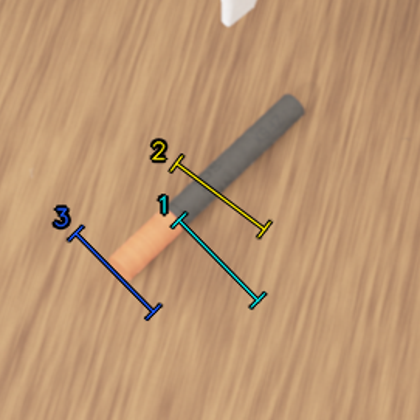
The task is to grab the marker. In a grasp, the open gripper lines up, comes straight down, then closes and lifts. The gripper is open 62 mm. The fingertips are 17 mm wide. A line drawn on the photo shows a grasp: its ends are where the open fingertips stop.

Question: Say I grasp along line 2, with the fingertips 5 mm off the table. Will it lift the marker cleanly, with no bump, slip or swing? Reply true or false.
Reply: true
